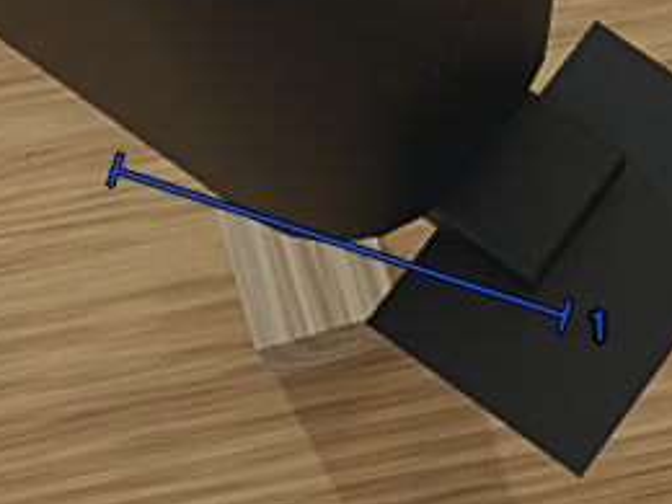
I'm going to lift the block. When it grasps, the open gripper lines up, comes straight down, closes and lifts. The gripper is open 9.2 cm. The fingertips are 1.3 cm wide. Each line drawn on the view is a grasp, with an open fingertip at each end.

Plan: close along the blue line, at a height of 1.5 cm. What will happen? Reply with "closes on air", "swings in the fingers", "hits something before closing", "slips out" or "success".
success
